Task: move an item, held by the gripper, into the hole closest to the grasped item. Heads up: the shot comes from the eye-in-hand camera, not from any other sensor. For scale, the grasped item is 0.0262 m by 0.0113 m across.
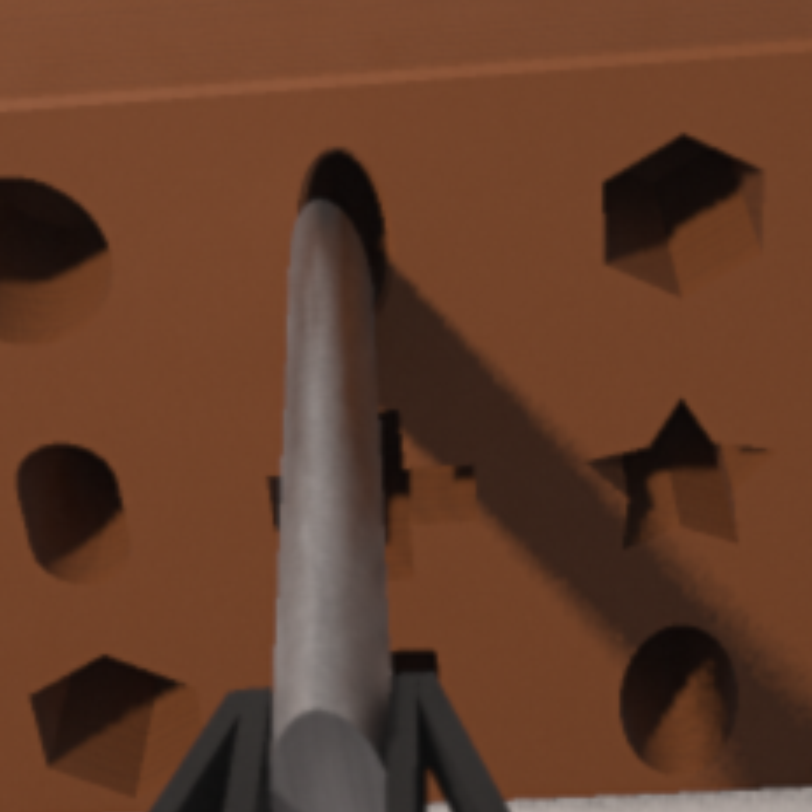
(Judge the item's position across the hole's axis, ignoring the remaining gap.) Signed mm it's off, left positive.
1 mm
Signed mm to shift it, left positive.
-1 mm
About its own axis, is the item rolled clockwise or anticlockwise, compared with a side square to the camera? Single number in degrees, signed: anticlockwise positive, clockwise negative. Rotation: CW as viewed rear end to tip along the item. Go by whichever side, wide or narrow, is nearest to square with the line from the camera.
+8.3
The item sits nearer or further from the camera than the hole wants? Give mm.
Further, 7 mm.
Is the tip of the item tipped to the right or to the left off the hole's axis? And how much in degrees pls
2.8° left
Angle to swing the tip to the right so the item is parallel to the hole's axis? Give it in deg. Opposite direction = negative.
+2.8
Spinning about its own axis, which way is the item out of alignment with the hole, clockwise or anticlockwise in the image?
It's out anticlockwise.
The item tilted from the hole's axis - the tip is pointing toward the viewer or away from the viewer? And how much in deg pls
0.8° away
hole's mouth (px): (345, 240)
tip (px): (331, 283)
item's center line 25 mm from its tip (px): (332, 372)
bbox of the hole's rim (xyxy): [304, 155, 386, 321]
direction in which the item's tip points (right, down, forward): [-0.02, -0.54, 0.84]
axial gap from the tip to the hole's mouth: 0 mm
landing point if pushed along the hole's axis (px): (331, 282)
